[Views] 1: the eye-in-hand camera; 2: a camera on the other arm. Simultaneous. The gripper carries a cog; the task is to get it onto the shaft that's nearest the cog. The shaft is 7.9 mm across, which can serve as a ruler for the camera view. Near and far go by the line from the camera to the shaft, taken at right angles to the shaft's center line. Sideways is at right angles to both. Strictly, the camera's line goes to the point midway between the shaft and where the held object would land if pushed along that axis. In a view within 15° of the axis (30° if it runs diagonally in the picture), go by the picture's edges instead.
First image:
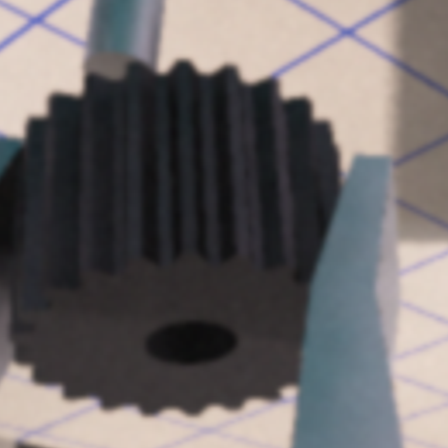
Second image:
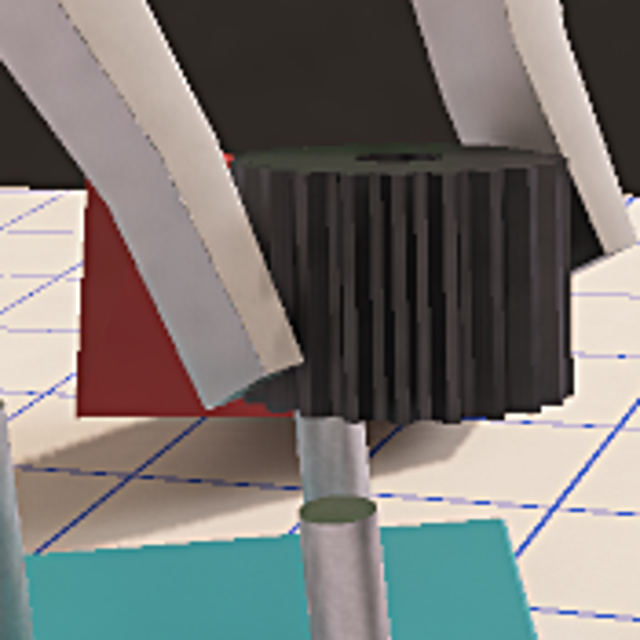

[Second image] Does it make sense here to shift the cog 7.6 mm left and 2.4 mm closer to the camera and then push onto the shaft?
No. Swing the cog's back end 5 deg left and 8 deg closer to the camera, pivoting on its leading end. Then make that move, and guide it straight on.
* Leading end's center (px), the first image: x=185, y=159
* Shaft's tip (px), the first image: x=119, y=72
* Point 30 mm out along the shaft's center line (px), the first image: x=87, y=315
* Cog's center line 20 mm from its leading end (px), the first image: x=190, y=316
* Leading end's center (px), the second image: x=402, y=390
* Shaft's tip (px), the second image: x=337, y=509
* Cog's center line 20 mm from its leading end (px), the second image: x=398, y=189
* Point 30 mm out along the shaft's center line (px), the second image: x=306, y=216
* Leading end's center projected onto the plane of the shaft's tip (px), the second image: x=412, y=495
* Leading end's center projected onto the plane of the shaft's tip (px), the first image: x=193, y=78
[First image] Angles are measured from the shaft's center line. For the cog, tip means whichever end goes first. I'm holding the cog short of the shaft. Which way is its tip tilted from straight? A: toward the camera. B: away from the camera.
B
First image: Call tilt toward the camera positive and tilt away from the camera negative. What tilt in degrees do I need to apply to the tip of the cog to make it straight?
+7°
